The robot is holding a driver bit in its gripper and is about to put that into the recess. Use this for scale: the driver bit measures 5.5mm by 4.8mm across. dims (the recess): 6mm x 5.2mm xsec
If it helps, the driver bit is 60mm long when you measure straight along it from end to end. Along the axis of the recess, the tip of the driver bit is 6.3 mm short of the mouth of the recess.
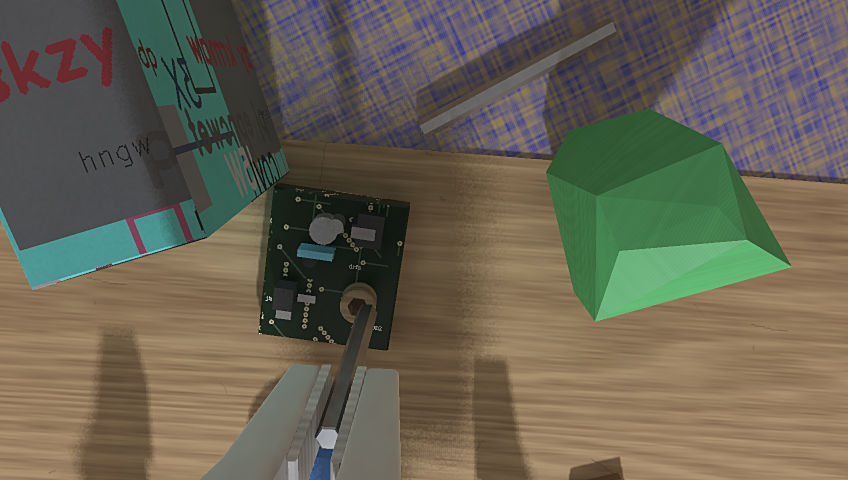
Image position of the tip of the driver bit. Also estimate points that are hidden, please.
[367, 312]

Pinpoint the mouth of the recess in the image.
[357, 307]

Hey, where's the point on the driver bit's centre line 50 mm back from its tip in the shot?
[337, 409]

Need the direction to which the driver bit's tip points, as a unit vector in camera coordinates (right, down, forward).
[0.04, -0.30, 0.95]

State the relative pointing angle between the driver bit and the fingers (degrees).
0 degrees

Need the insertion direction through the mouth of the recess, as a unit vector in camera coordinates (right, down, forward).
[-0.03, -0.23, 0.97]

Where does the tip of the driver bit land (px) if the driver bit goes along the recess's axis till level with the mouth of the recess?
[368, 304]

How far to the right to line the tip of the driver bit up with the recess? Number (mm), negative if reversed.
-2.9

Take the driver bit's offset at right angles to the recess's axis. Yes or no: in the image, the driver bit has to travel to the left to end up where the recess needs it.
Yes

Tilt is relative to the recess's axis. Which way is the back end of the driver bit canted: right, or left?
It's canted left.

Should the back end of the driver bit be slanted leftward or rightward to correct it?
It should be slanted rightward.

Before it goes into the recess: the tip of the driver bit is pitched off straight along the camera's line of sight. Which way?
Toward the lens

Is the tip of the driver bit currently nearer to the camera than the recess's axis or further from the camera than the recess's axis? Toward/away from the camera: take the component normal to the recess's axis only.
nearer

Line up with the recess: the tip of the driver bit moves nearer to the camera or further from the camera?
further

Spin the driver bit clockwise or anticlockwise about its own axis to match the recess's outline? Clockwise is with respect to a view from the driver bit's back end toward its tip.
clockwise
